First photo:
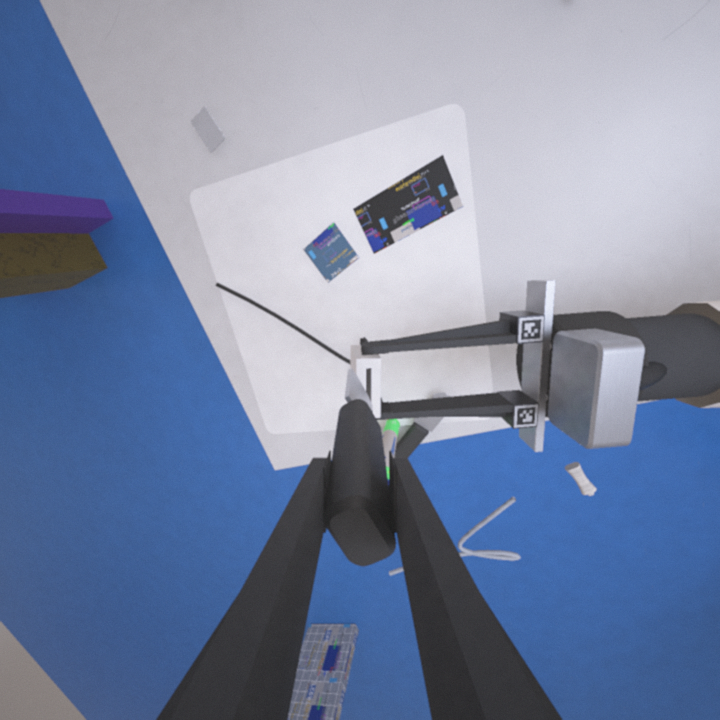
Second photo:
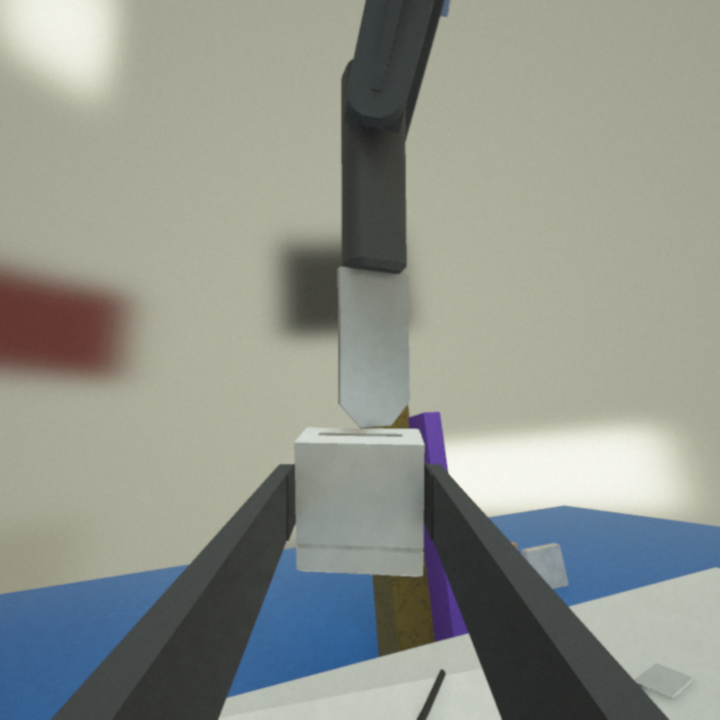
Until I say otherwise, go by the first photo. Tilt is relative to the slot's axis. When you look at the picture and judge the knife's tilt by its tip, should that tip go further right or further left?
The tip should go further left.
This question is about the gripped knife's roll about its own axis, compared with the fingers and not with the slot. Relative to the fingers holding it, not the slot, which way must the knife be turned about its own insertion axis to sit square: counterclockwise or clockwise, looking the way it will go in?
Clockwise
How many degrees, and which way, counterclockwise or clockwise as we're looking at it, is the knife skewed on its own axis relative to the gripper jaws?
28 degrees counterclockwise
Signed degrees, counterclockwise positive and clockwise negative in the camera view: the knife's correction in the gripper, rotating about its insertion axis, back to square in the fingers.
-28°
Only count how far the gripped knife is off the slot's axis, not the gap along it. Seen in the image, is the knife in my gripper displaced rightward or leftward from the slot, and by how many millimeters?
Leftward, 3 mm
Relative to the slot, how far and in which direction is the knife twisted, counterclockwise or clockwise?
It's twisted 28° counterclockwise.
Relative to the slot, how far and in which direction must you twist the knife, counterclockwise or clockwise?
Twist it 28° clockwise.
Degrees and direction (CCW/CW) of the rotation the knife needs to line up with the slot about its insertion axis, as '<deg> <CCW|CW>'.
28 CW
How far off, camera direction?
6 mm too close to the camera.
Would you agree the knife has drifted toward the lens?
Yes
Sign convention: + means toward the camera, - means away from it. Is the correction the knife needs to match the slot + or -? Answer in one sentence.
The correction is -.
